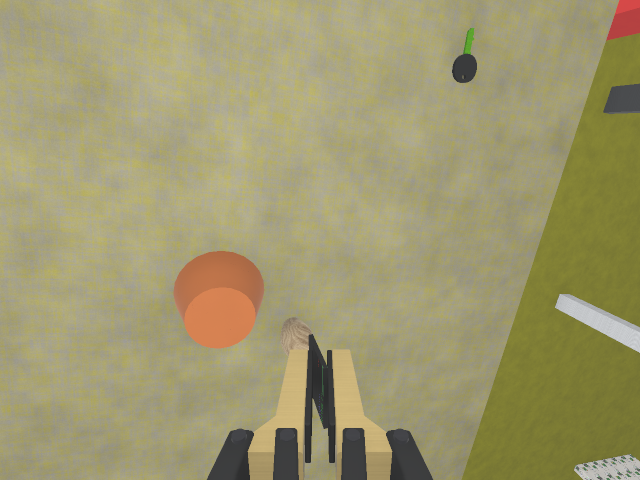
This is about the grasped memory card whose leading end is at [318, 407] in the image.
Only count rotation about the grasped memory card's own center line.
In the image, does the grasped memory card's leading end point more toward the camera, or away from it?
away

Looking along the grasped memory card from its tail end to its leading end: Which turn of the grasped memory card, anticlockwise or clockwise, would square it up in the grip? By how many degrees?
clockwise, 15.9°

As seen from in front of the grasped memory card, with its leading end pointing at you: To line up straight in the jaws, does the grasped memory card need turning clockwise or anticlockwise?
anticlockwise

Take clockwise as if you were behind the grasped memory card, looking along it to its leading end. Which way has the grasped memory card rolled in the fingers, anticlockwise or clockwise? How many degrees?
anticlockwise, 15.9°
